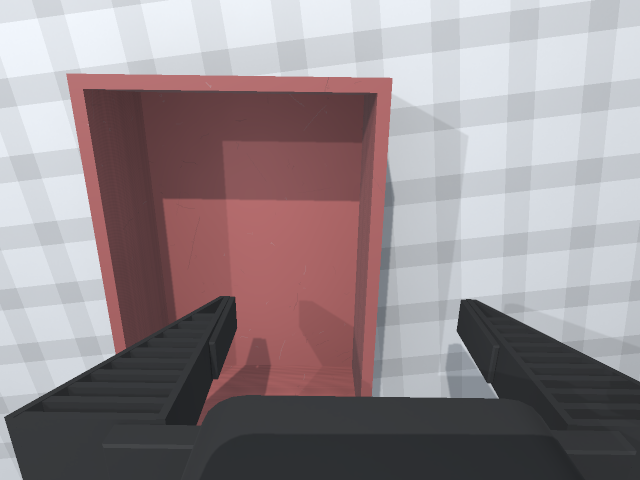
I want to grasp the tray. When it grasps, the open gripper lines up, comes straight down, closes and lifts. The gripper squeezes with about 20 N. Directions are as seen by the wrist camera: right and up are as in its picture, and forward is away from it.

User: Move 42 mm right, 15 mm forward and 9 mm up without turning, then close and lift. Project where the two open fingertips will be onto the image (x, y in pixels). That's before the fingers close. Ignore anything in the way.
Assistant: (349, 282) and (550, 285)

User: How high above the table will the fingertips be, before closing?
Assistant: 17 mm

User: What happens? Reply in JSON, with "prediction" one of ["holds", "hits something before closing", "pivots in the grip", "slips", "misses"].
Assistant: {"prediction": "holds"}
